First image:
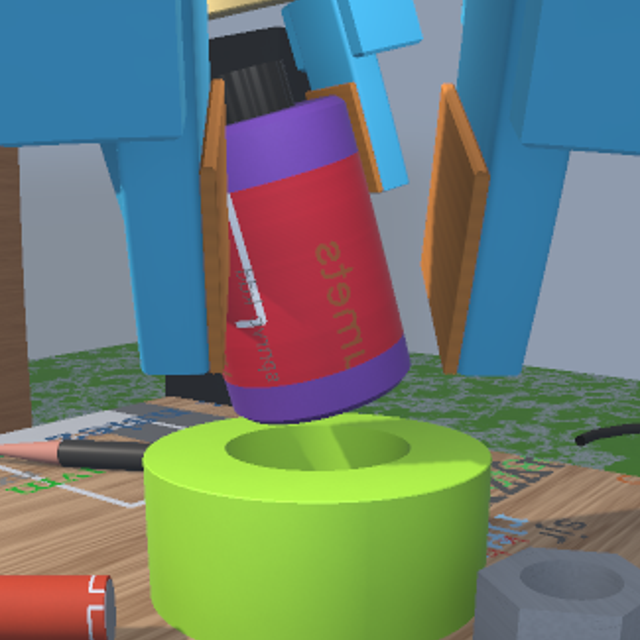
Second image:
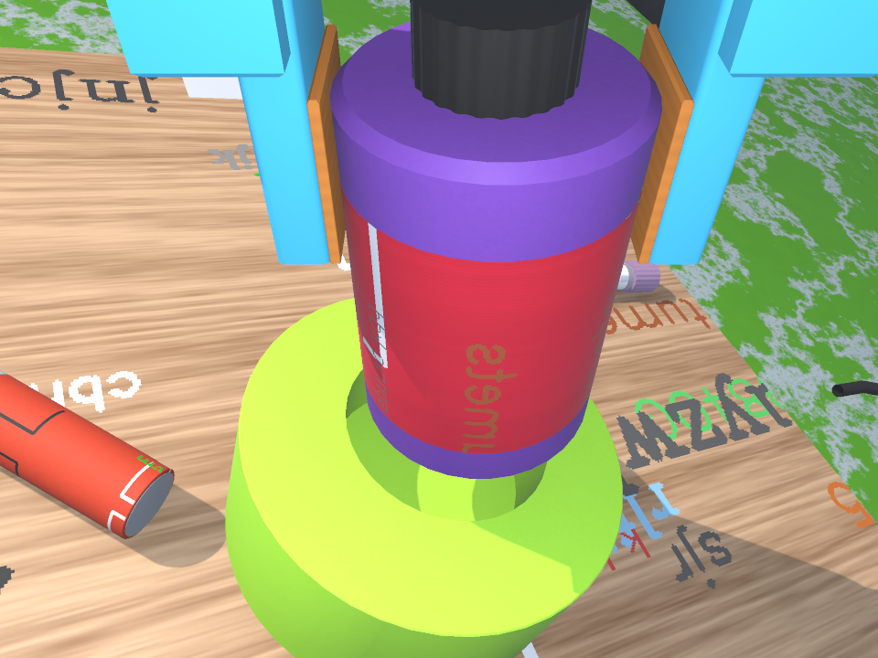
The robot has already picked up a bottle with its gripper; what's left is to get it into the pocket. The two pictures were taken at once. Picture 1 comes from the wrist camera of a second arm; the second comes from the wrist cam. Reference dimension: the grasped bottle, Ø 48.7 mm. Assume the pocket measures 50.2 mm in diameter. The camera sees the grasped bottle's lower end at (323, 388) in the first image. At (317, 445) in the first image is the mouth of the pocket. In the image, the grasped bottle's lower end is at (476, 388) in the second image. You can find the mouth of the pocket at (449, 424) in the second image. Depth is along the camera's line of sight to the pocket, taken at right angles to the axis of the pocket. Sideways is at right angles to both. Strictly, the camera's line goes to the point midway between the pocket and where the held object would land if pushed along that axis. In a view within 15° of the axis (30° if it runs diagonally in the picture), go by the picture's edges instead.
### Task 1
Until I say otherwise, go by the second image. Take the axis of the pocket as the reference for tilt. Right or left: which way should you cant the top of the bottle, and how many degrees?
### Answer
Right, 15 degrees
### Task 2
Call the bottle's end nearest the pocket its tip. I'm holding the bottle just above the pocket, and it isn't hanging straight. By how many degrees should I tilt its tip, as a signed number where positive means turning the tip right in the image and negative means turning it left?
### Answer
-15°
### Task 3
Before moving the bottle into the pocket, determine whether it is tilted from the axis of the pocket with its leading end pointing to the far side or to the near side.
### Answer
far side
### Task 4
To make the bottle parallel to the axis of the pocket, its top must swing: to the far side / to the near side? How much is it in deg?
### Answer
7° to the far side
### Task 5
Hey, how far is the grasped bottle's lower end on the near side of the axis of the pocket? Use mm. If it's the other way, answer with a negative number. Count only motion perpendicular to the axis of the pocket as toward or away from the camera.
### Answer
0.3
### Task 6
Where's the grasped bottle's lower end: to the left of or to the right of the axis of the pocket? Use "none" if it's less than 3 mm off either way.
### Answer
none
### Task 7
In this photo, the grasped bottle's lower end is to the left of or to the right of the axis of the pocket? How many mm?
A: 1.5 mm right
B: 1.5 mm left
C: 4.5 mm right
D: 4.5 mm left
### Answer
A
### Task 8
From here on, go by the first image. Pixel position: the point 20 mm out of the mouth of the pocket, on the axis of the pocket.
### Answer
(317, 372)
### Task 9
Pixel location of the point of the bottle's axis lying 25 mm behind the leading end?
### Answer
(299, 300)
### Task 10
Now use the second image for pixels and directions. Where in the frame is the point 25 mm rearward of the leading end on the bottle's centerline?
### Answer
(480, 309)
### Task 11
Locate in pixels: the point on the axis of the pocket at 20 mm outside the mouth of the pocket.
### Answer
(476, 372)
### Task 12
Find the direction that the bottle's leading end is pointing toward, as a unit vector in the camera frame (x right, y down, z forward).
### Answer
[0.00, 0.68, 0.73]
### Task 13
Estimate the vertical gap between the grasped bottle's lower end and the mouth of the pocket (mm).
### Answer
15.8
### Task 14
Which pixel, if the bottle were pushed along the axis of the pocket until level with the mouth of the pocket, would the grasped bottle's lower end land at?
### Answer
(454, 428)
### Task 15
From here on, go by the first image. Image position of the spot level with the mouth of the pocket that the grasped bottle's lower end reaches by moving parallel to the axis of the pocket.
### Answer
(323, 445)
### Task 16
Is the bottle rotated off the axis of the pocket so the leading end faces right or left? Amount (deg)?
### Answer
14° right
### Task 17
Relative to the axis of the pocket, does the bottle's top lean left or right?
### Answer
left
